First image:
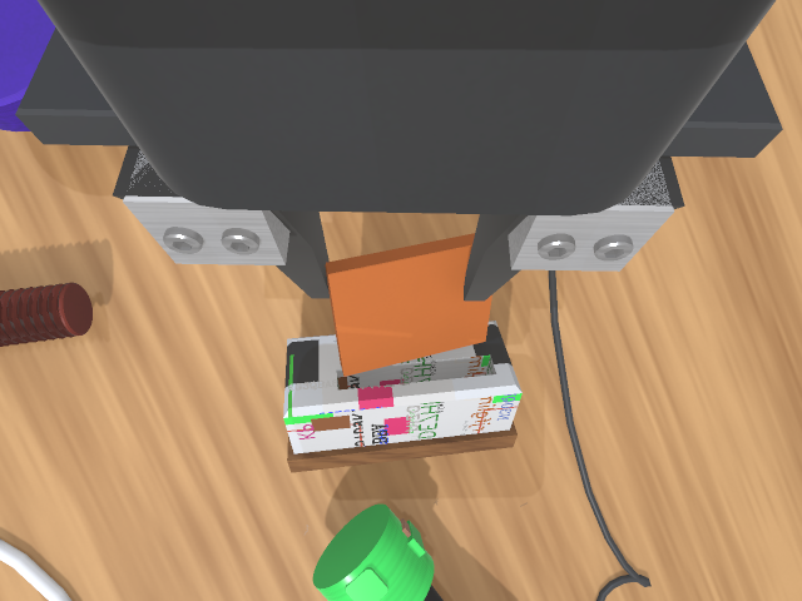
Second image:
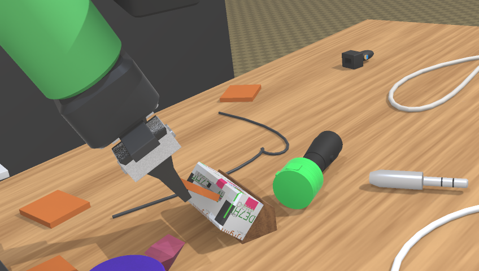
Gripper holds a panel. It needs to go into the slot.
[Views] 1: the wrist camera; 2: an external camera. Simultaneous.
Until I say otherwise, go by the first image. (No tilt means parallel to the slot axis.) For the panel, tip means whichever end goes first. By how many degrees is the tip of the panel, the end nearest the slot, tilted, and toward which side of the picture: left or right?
2.2° to the right

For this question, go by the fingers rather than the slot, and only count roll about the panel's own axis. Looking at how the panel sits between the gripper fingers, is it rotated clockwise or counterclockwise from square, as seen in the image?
Counterclockwise

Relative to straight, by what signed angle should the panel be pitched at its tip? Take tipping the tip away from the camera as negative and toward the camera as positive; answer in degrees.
-2.8°

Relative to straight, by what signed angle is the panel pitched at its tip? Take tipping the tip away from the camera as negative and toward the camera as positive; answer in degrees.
+2.8°

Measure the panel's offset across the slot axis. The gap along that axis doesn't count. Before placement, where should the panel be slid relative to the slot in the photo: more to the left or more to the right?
It should be slid more to the right.

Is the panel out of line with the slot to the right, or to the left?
left

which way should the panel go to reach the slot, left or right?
right

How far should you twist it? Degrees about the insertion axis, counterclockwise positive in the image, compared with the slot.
-9.8

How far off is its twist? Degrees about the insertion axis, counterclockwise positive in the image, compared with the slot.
+9.8

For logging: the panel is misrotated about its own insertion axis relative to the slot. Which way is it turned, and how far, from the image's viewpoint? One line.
counterclockwise 9.8 degrees

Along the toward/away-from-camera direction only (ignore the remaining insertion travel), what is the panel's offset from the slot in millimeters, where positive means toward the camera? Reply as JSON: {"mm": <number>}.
{"mm": -5.7}

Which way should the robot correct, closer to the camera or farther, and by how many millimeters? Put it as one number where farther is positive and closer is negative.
-5.7 mm
